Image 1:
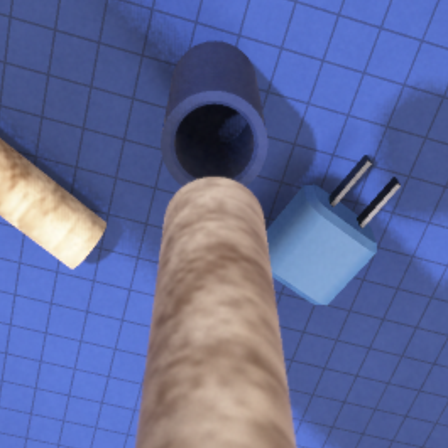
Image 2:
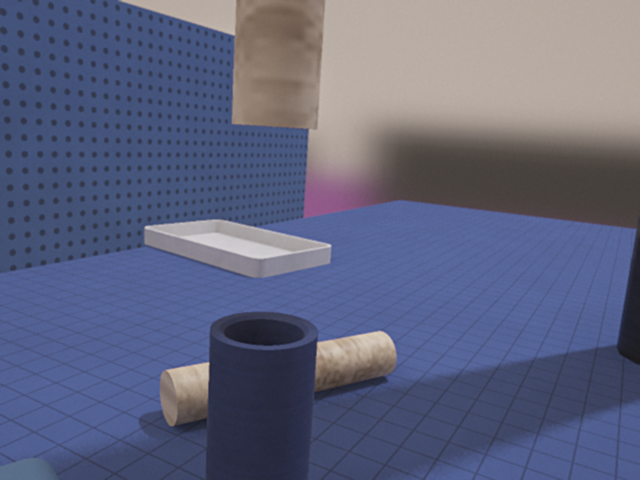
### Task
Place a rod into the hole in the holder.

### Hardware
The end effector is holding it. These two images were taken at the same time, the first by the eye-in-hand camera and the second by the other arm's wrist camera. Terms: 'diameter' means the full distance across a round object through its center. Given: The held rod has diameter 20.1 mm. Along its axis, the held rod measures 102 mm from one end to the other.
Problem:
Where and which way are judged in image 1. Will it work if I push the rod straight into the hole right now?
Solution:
Yes. It's lined up and straight, so push it straight in.
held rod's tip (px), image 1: (214, 225)
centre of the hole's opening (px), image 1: (214, 145)
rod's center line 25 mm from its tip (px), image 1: (214, 283)
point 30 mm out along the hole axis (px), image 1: (214, 188)
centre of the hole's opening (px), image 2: (264, 328)
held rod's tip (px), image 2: (275, 126)
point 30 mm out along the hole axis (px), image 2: (270, 211)
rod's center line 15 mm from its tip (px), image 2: (278, 60)
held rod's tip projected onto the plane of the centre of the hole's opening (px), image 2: (265, 328)
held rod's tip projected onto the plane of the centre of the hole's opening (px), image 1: (214, 145)
